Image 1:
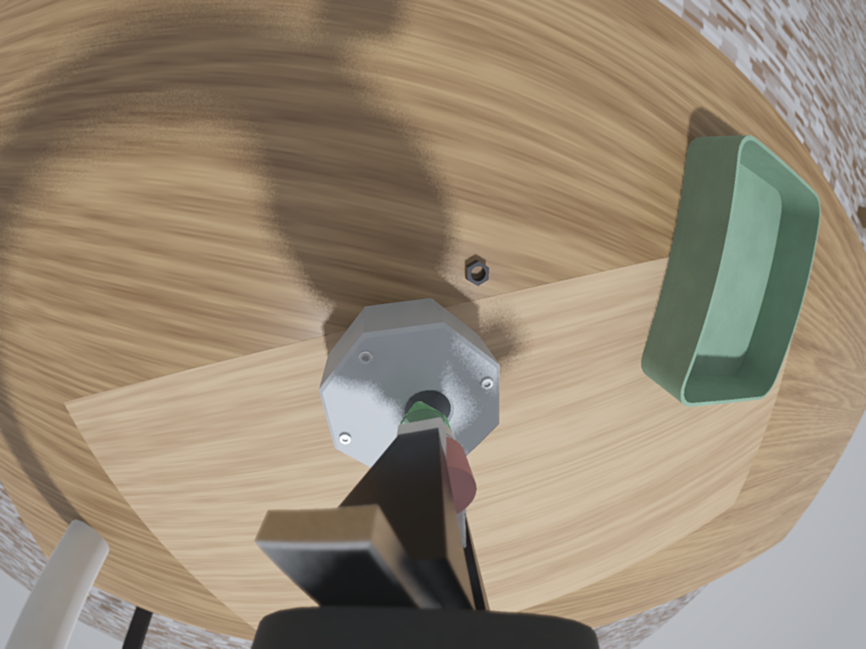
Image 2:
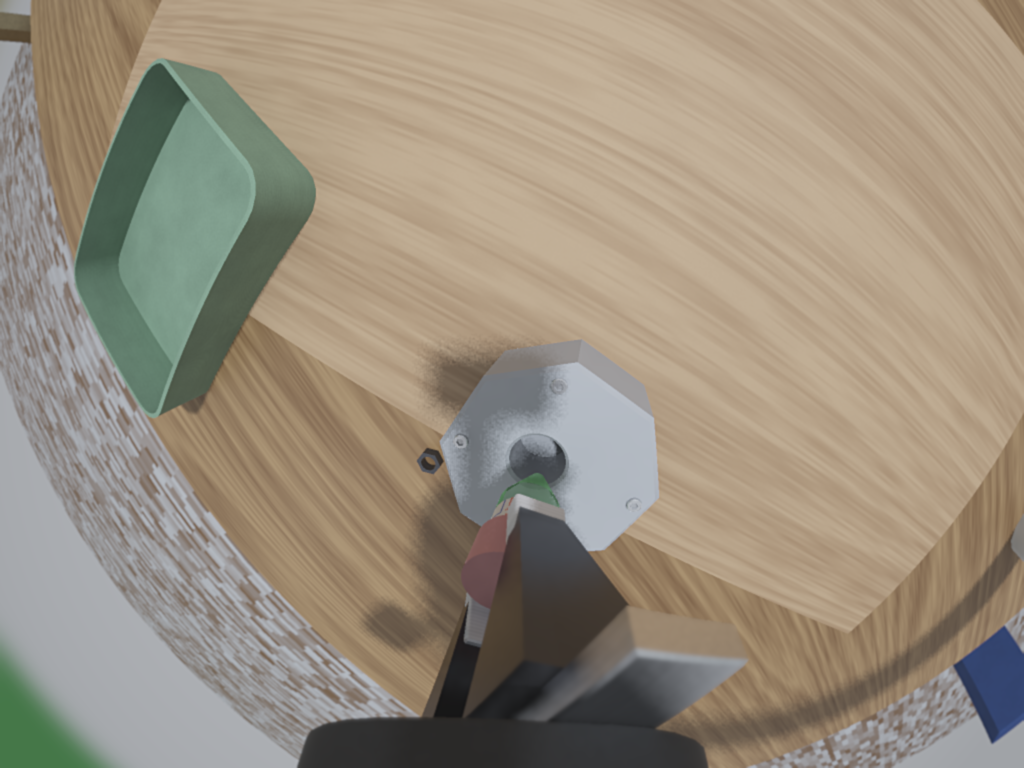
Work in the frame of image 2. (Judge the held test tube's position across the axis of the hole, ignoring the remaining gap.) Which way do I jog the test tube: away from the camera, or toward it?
toward

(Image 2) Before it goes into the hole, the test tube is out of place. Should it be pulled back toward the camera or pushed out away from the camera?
Pulled back

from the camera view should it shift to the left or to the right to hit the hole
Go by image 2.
to the left

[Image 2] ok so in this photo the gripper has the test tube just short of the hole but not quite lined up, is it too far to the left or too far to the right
too far to the right
